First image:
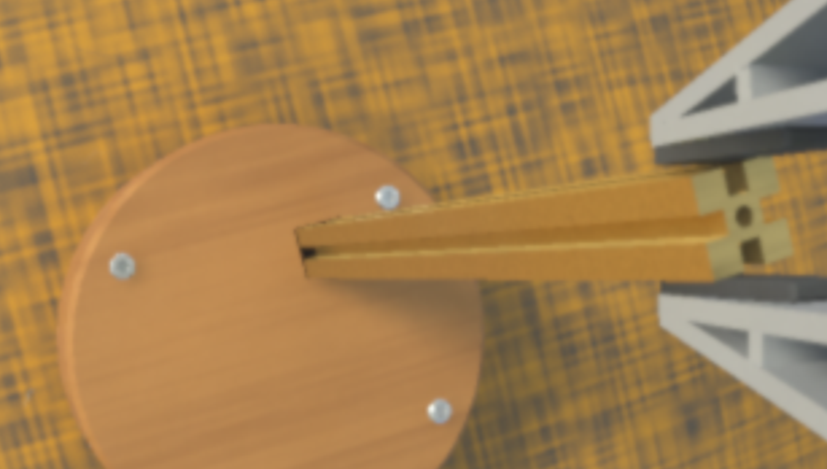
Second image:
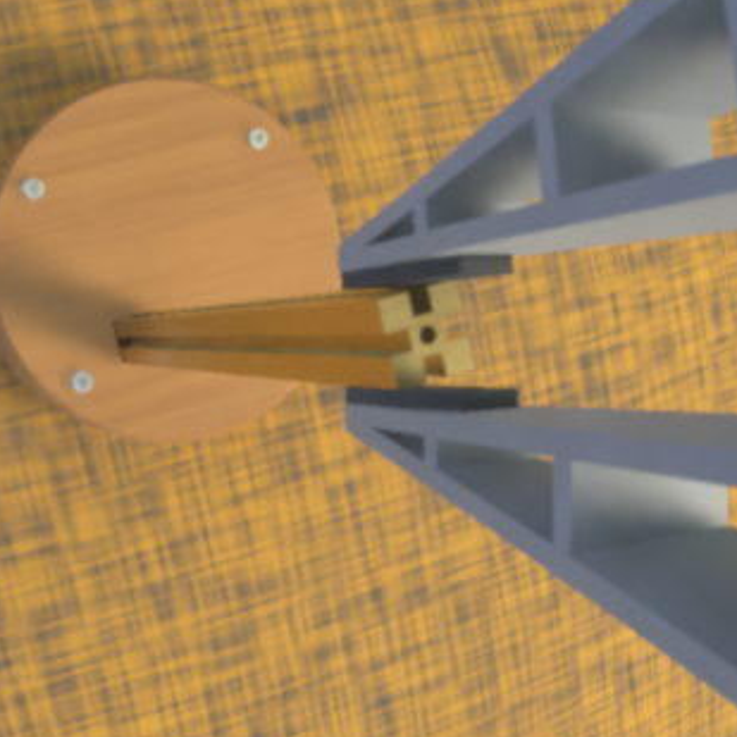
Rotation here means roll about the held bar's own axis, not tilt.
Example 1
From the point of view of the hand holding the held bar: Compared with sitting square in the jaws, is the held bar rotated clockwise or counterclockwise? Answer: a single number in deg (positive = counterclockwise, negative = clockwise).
12

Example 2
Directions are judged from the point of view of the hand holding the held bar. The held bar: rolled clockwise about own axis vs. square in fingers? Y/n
No

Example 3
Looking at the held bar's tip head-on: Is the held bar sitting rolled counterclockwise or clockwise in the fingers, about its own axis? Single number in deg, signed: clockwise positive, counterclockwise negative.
12
